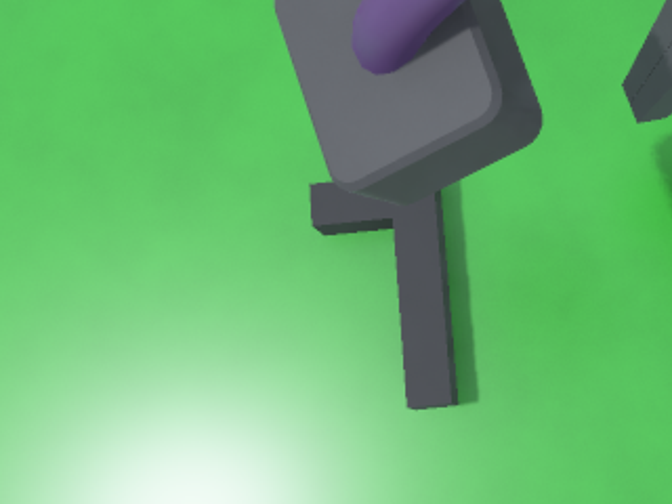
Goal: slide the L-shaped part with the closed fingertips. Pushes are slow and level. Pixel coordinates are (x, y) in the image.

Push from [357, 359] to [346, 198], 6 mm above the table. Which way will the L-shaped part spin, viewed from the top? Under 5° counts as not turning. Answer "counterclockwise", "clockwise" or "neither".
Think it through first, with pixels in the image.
In the image, it goes mostly up.
The center of mass is at [406, 269].
The push's line passes left of the center of mass.
Pushing up, left of the center of mass, turns it clockwise.
Answer: clockwise
